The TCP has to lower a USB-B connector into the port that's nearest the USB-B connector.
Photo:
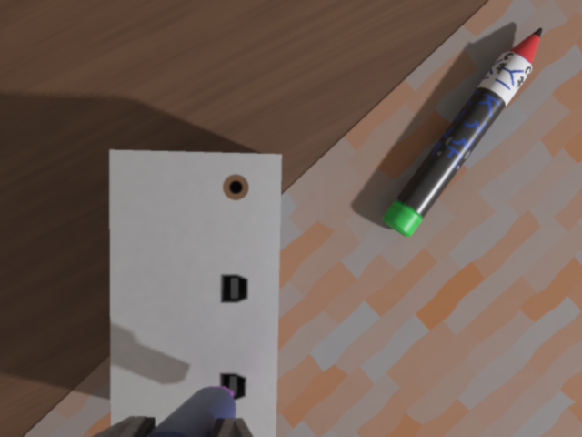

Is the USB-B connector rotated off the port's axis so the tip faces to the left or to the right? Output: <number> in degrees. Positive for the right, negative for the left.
8
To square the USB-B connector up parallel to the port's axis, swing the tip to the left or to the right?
left
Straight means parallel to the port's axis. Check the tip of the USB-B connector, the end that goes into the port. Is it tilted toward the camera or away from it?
Away from it
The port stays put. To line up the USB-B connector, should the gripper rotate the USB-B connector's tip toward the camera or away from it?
Rotate the tip 12° toward the camera.
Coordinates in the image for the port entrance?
(233, 387)
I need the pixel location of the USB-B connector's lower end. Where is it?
(220, 400)
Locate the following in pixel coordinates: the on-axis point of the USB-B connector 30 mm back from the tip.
(197, 427)
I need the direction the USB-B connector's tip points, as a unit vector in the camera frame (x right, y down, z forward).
[0.05, 0.14, 0.99]
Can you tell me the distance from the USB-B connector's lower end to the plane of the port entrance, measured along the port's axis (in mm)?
10 mm
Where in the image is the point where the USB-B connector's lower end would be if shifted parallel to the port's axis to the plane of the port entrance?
(223, 386)
